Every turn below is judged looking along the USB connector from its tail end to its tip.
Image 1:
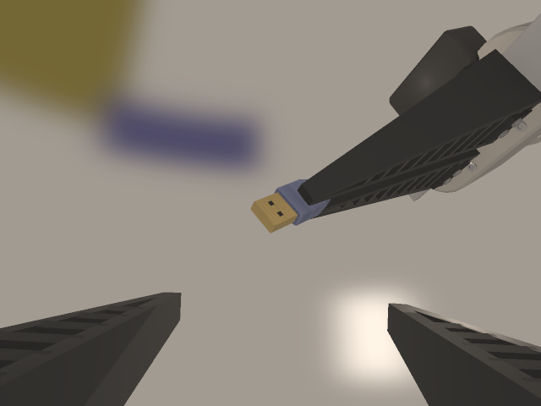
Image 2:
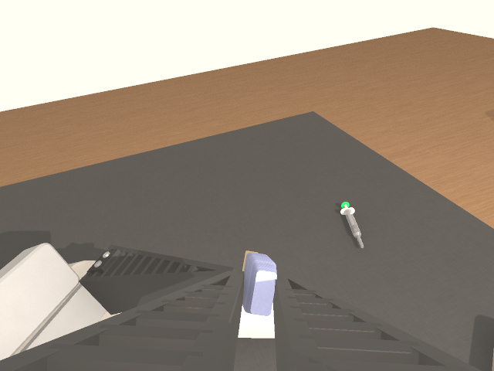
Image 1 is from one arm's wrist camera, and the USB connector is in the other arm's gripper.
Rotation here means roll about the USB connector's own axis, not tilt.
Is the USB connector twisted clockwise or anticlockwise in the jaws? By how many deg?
clockwise, 8 deg
